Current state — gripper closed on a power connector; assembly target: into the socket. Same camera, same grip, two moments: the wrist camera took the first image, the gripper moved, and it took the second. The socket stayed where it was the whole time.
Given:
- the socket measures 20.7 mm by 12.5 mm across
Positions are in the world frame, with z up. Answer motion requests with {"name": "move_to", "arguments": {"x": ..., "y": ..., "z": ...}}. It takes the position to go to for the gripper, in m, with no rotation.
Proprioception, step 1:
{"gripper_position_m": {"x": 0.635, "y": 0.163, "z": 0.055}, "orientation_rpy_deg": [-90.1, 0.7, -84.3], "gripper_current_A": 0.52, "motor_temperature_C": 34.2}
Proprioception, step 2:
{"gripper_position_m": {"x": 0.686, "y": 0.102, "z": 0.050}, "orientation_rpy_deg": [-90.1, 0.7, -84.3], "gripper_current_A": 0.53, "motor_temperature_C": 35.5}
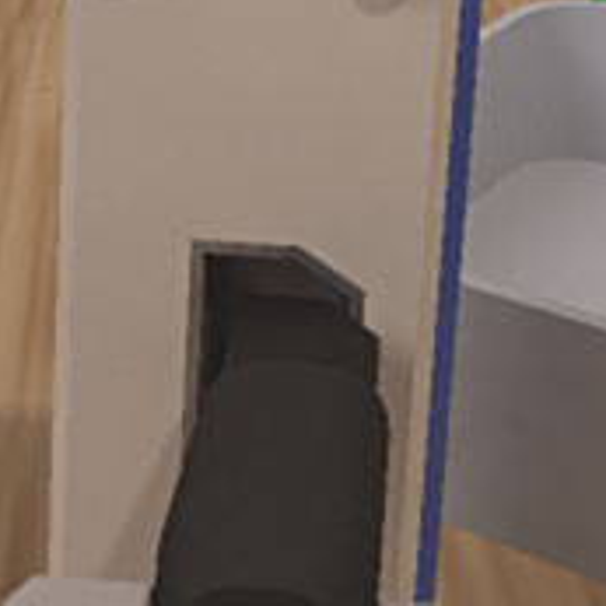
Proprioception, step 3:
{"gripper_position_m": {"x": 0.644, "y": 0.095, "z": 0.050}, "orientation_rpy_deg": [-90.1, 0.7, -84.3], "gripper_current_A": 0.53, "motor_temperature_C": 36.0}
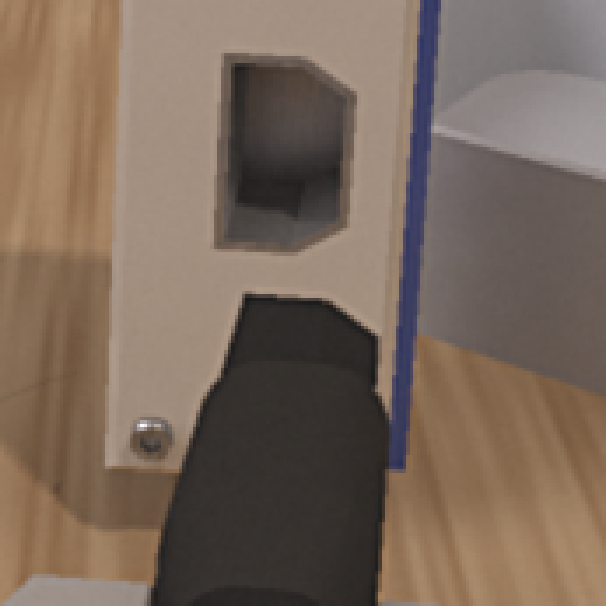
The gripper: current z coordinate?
0.050

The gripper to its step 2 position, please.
{"name": "move_to", "arguments": {"x": 0.686, "y": 0.102, "z": 0.050}}
